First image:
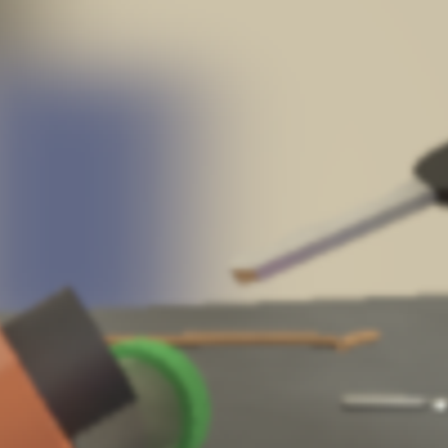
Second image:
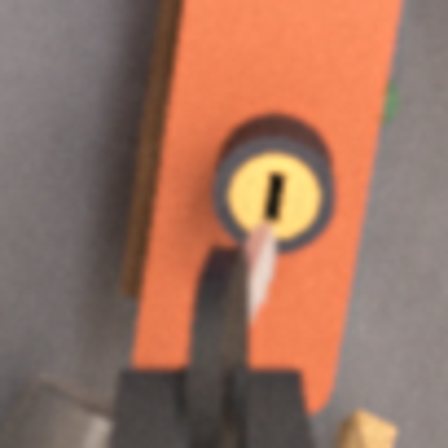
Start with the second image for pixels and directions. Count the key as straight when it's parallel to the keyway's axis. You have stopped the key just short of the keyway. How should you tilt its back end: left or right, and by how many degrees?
Right, 6°

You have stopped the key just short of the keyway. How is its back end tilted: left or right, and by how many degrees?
Left, 6°

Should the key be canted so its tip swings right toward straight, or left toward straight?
Left

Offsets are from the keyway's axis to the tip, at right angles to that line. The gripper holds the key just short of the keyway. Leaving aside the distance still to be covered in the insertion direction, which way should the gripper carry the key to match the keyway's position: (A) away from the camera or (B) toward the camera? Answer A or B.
A

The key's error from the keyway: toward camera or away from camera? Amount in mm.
Toward camera, 1.4 mm.

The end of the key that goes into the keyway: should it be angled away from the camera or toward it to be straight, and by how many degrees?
Toward the camera, 8°

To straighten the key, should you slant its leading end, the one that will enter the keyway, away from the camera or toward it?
toward

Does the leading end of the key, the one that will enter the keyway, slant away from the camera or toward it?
away

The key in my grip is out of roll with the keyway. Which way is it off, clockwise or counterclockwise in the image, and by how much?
Counterclockwise, by 8°.

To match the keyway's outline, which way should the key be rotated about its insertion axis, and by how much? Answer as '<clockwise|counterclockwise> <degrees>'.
clockwise 8

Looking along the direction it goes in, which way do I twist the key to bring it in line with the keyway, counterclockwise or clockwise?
Twist it 8° clockwise.
